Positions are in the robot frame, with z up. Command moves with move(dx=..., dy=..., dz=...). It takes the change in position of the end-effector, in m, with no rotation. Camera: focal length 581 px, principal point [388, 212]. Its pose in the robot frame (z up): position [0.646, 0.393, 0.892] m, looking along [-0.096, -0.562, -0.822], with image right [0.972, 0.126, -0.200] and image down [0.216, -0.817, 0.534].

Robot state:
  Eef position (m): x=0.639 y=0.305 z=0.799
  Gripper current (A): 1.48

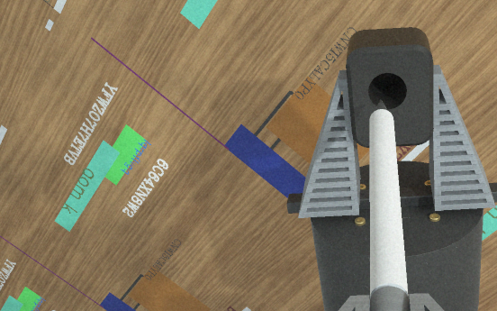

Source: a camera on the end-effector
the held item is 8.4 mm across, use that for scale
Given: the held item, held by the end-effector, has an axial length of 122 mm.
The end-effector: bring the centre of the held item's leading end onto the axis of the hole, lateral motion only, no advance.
move(dx=0.003, dy=-0.001, dz=-0.001)
